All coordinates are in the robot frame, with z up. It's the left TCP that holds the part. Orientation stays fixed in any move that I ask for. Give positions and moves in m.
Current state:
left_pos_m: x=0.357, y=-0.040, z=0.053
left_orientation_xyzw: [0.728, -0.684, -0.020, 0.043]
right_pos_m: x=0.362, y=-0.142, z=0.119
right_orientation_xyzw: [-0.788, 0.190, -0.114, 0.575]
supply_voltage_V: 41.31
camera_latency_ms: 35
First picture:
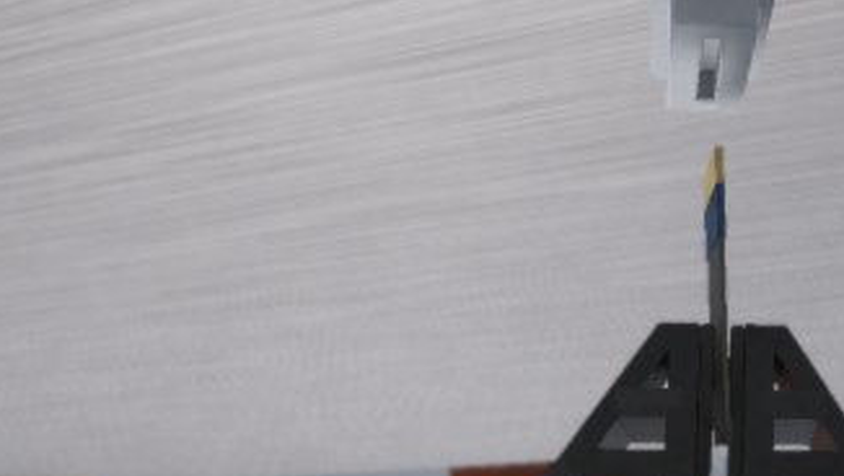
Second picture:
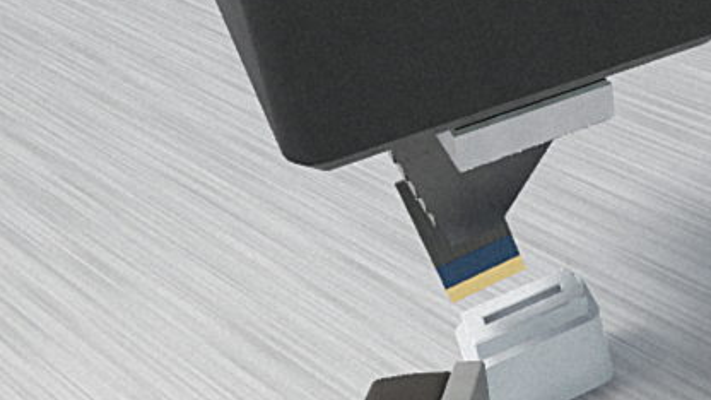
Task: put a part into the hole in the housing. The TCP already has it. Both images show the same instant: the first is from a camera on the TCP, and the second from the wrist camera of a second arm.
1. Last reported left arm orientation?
[0.728, -0.684, -0.020, 0.043]
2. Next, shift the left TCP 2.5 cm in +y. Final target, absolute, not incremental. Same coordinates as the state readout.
x=0.357, y=-0.015, z=0.053
